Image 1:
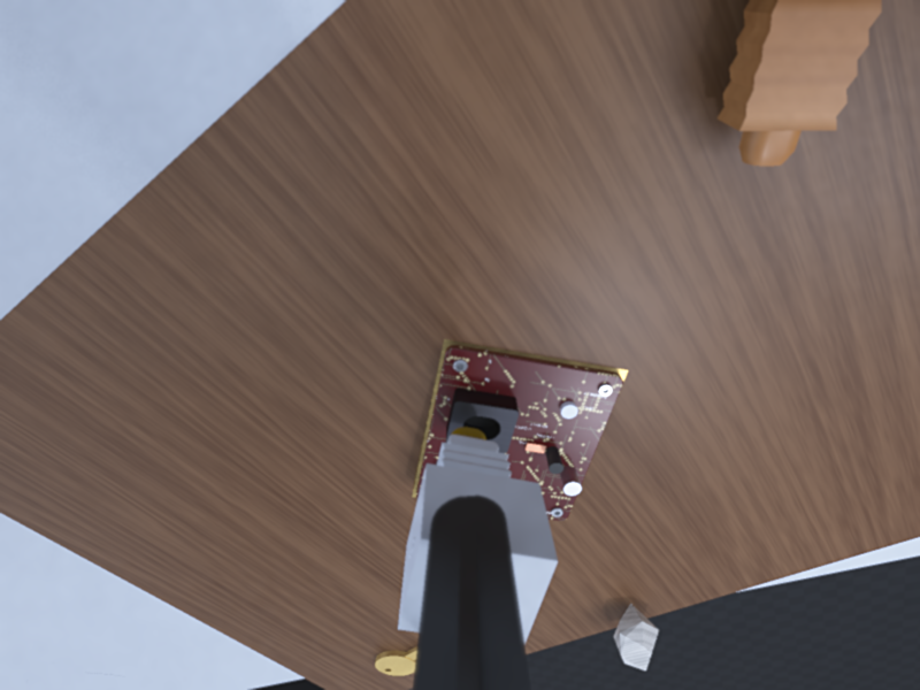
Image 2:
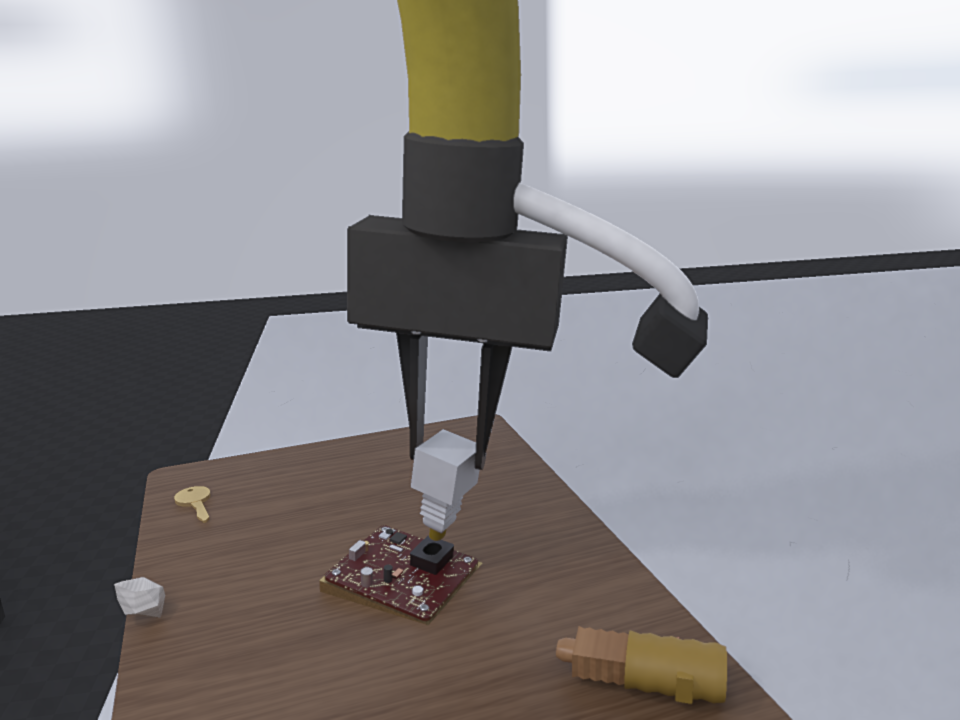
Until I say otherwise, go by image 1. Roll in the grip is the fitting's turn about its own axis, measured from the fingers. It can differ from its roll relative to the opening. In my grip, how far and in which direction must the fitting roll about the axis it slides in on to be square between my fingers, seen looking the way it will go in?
18° counterclockwise

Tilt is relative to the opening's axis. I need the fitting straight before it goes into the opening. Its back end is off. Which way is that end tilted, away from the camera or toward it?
Toward the camera.

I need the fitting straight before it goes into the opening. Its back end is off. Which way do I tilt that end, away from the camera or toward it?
Away from the camera.

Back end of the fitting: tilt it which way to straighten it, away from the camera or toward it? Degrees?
Away from the camera, 5°

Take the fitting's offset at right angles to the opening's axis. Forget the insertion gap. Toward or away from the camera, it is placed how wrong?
Too much toward the camera

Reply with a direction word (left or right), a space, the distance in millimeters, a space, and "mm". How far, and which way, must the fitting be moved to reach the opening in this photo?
right 5 mm

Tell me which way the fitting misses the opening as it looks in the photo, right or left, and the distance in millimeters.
Left, 5 millimeters

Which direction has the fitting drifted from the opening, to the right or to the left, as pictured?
It has drifted to the left.
